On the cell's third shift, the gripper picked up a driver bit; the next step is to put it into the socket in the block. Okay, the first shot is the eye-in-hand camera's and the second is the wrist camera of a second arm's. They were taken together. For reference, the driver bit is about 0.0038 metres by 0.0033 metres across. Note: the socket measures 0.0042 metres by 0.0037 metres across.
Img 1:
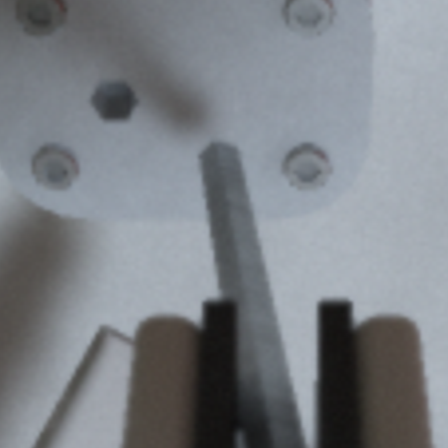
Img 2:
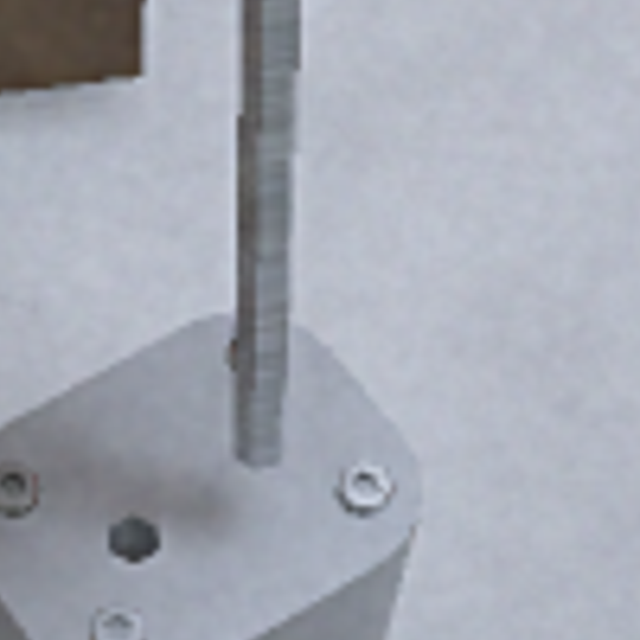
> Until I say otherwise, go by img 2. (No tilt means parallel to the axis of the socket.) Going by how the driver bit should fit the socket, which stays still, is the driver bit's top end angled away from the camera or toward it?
The top end is angled 12 degrees away from the camera.
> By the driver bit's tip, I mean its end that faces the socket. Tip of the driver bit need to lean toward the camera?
No
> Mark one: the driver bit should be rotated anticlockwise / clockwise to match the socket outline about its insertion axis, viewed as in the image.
anticlockwise
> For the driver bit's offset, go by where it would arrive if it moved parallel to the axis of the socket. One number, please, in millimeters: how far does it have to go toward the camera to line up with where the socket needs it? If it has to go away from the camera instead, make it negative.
+4.2 mm
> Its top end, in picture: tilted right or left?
left
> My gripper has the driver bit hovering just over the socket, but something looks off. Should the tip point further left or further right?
Further left.
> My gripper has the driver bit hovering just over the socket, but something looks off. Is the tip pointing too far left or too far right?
Too far right.
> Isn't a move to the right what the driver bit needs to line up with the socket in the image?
No
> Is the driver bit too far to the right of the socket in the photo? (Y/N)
Y
